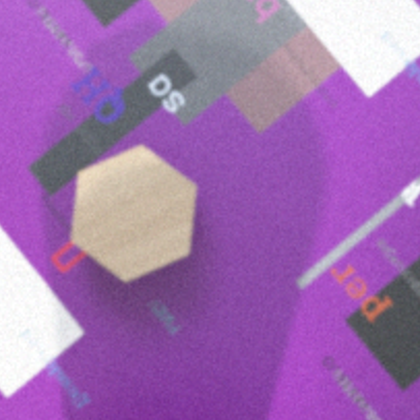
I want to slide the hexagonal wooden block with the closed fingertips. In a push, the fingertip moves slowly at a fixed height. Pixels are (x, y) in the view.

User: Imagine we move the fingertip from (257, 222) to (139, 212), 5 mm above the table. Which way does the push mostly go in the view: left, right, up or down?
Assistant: left

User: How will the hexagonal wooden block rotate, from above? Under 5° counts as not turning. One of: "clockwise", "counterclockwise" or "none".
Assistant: none
